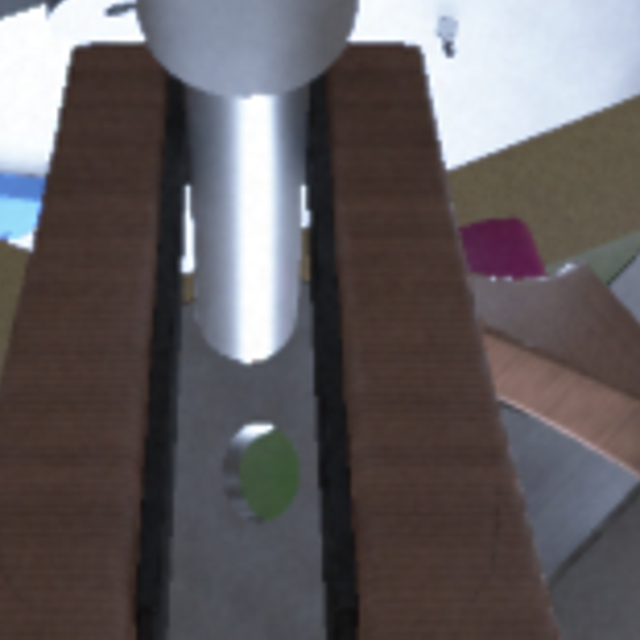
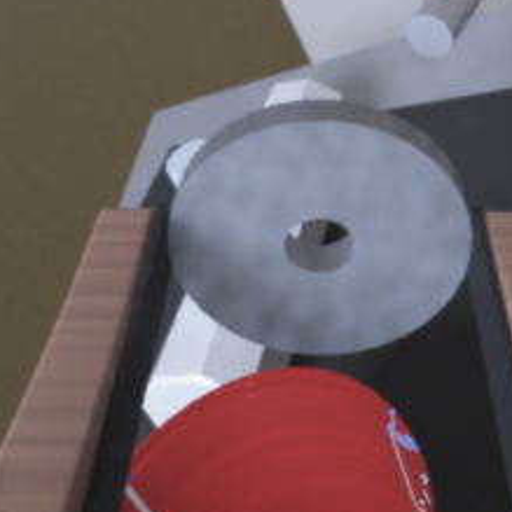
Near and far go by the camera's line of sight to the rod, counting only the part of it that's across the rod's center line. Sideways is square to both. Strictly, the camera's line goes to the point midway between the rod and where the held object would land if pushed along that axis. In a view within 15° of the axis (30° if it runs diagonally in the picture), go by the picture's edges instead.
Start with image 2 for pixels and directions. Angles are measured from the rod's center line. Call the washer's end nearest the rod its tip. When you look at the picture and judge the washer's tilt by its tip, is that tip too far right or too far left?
The tip is too far left.

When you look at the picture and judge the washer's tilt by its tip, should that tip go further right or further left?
The tip should go further right.

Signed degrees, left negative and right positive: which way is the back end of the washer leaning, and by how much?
+22°

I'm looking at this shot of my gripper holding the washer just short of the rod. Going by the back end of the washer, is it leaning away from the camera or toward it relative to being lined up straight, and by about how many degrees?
Toward the camera, 14°

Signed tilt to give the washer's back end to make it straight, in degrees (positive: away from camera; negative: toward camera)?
+14°

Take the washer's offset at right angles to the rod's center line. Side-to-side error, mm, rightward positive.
2.1 mm
